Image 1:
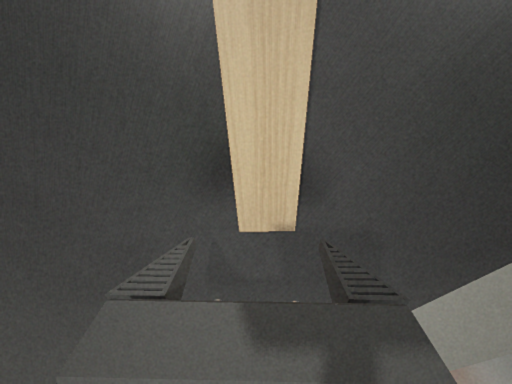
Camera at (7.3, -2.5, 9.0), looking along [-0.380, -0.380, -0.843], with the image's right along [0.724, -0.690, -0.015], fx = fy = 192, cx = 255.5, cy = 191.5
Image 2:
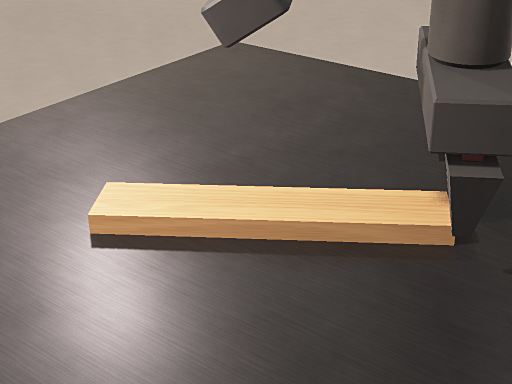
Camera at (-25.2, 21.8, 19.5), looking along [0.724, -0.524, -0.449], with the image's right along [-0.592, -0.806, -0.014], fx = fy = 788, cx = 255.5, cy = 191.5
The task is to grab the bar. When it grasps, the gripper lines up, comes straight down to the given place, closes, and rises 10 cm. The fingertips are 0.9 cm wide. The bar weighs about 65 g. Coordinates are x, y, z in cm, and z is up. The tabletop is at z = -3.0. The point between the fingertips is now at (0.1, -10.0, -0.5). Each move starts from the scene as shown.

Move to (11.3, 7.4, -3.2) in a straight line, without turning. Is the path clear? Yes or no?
No

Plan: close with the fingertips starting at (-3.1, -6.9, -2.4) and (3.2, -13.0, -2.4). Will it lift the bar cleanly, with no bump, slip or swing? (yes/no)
yes

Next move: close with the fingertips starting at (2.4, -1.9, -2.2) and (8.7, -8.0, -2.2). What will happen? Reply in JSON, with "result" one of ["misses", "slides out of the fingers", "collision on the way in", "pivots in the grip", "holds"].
{"result": "holds"}

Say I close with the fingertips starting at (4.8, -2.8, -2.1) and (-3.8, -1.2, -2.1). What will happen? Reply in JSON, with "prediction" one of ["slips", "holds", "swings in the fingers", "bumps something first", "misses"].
{"prediction": "bumps something first"}

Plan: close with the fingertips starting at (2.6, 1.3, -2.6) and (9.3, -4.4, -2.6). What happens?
It's held firmly, and lifts cleanly.

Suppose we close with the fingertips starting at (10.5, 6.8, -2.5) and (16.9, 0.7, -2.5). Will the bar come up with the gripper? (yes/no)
yes

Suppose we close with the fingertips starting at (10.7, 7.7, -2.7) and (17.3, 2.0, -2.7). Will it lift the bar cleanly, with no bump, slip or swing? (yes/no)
yes

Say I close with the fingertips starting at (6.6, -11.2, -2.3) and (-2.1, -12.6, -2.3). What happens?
It slips out as the fingers close.

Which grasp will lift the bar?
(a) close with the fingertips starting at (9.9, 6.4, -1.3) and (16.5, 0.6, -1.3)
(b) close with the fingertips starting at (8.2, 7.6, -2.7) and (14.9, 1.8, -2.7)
(b)
